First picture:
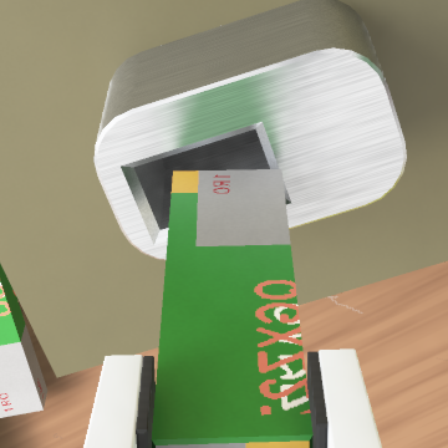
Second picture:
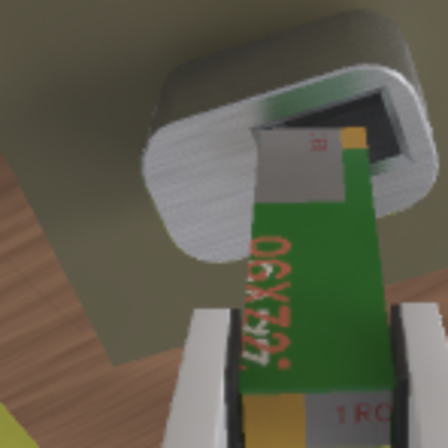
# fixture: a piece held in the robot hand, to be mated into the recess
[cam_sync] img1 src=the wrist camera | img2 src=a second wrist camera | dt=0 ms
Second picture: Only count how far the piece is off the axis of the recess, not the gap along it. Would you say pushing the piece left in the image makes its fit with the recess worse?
Yes
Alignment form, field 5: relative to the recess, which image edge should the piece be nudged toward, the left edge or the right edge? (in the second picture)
Right edge
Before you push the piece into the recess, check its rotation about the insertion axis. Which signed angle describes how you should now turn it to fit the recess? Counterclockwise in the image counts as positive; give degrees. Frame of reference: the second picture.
+18°
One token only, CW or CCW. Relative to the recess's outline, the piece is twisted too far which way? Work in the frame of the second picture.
CW
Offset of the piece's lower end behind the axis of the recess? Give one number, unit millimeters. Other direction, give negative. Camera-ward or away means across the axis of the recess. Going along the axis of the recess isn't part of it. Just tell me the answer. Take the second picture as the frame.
-0.6
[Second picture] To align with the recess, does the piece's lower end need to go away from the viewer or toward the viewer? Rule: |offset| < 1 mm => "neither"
neither
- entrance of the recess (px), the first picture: [206, 184]
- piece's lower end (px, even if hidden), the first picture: [227, 193]
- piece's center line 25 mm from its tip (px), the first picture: [229, 256]
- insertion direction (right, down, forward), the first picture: [-0.05, -0.40, 0.92]
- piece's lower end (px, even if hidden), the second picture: [312, 151]
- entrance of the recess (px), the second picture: [332, 146]
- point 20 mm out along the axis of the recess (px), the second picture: [335, 192]
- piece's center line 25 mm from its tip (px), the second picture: [313, 211]
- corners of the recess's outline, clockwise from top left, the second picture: [261, 133], [381, 95], [402, 158], [286, 194]
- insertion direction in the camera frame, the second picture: [-0.05, -0.40, 0.92]
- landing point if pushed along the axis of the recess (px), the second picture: [312, 144]
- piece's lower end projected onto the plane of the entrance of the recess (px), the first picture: [227, 186]
